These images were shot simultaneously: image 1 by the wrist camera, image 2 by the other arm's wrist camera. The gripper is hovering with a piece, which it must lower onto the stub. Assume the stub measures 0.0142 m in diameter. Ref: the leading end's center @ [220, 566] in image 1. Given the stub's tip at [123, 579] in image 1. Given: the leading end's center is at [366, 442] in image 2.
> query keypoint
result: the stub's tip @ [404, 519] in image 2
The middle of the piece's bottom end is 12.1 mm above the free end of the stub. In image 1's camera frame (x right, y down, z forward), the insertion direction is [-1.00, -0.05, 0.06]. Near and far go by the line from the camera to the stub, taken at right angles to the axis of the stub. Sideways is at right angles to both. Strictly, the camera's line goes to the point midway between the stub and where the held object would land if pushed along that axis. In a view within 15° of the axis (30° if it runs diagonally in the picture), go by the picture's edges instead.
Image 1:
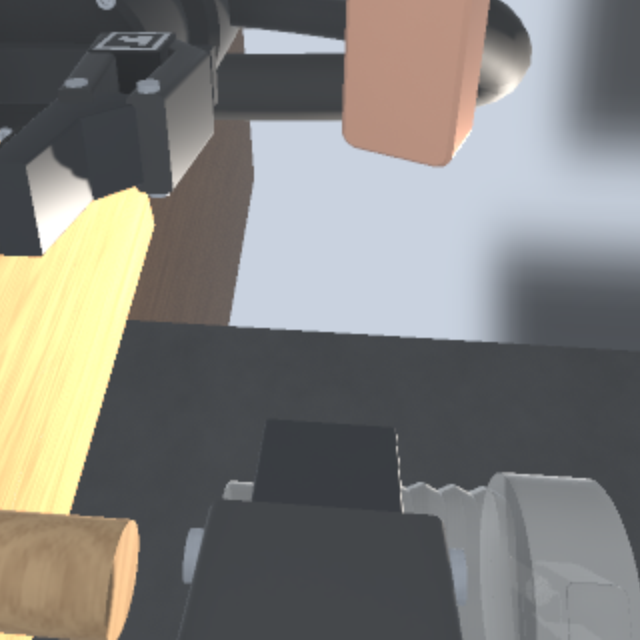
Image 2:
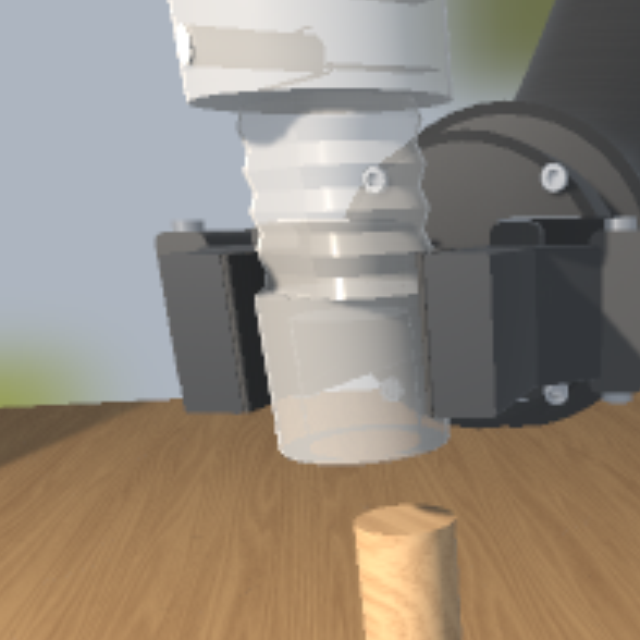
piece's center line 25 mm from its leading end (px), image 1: [398, 580]
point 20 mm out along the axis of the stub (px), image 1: [272, 591]
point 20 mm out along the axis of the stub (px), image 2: [393, 376]
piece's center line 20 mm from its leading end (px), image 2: [346, 283]
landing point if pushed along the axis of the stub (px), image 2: [374, 529]
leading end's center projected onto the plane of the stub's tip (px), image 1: [135, 559]
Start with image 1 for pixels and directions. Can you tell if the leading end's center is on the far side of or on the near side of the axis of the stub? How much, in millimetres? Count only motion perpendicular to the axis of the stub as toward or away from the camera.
far side, 5.3 mm
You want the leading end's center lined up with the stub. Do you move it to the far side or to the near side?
near side
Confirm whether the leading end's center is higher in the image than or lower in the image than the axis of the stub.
higher
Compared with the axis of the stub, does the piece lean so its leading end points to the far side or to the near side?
near side
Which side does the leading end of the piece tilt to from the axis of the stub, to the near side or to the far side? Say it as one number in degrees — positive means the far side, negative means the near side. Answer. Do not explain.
-2
